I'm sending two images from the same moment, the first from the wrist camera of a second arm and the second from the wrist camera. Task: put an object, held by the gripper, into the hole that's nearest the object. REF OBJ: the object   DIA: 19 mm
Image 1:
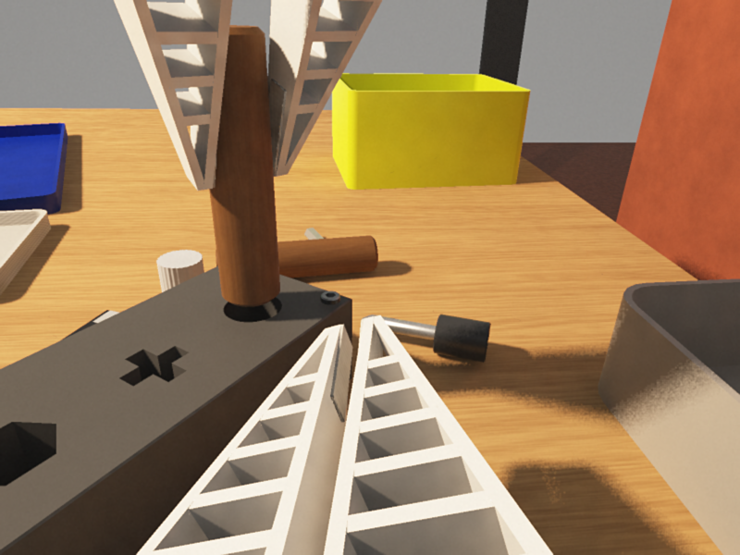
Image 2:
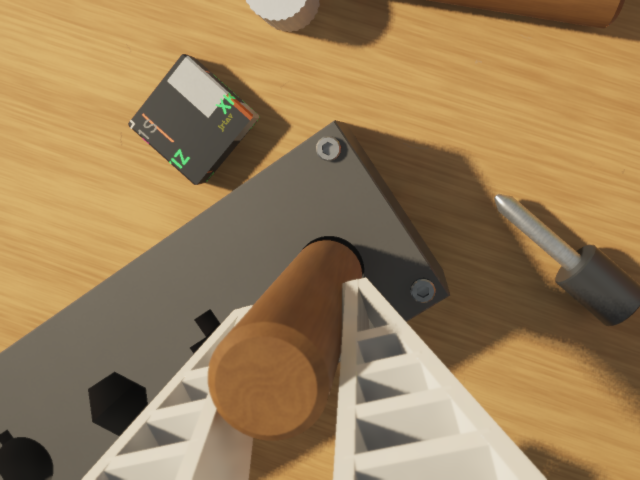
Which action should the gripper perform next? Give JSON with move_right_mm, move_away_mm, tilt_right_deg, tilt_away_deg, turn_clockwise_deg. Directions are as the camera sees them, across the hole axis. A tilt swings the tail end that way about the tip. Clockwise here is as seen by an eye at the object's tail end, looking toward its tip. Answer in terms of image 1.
{"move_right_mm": 0.1, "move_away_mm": 0.1, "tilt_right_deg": 0, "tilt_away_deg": 0, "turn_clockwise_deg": 0}
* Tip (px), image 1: [251, 295]
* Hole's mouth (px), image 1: [252, 307]
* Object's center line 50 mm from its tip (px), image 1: [238, 143]
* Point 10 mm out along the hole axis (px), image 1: [250, 280]
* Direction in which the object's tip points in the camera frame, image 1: [-0.02, 0.89, 0.45]
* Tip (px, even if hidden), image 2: [327, 273]
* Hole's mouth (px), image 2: [329, 269]
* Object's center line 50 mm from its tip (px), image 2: [298, 326]
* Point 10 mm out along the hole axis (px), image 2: [325, 277]
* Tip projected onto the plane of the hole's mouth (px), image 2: [329, 270]
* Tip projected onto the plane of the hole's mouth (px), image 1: [252, 307]
